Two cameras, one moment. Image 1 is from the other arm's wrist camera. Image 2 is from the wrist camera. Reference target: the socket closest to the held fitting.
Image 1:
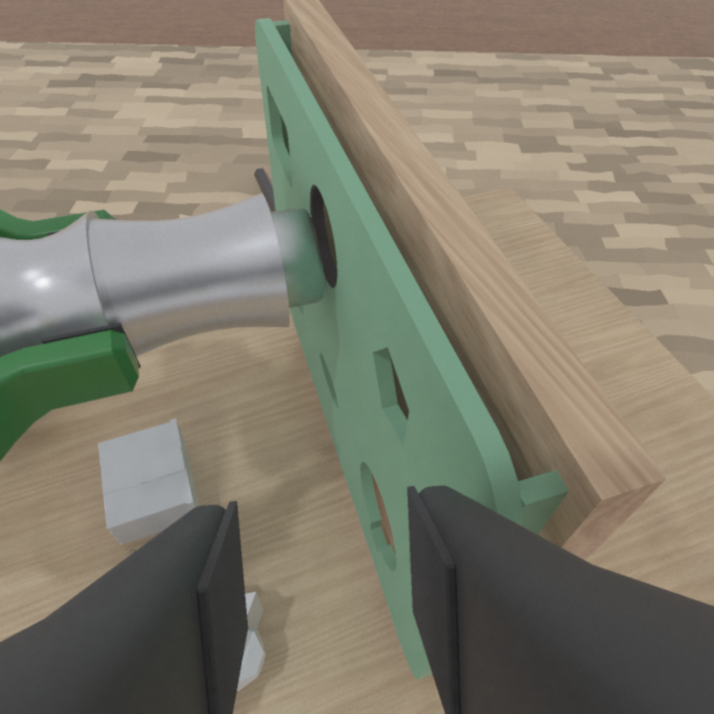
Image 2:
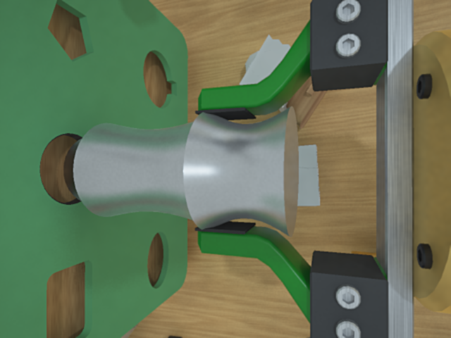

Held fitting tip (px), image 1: (312, 255)
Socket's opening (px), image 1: (323, 237)
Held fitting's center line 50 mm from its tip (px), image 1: (96, 293)
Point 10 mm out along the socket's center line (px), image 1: (281, 245)
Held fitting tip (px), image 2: (89, 169)
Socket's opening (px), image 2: (72, 169)
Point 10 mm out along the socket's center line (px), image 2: (95, 169)
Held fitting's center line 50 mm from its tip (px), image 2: (222, 171)
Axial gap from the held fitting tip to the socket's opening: 2.7 mm
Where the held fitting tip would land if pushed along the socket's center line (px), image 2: (83, 169)
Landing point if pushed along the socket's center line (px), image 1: (323, 253)
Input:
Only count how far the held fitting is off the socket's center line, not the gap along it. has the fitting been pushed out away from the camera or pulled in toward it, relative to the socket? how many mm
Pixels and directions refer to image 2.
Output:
pushed out away from the camera, 4.9 mm
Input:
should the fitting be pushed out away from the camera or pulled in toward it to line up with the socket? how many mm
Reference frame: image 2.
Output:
pulled in toward the camera, 4.9 mm
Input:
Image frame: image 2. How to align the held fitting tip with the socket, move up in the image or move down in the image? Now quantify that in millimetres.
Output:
Up, 0.3 mm
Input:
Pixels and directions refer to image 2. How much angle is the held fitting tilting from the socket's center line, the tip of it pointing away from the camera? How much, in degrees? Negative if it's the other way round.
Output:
1
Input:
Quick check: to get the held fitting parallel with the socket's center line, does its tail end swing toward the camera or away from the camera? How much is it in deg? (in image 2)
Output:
Away, 1°
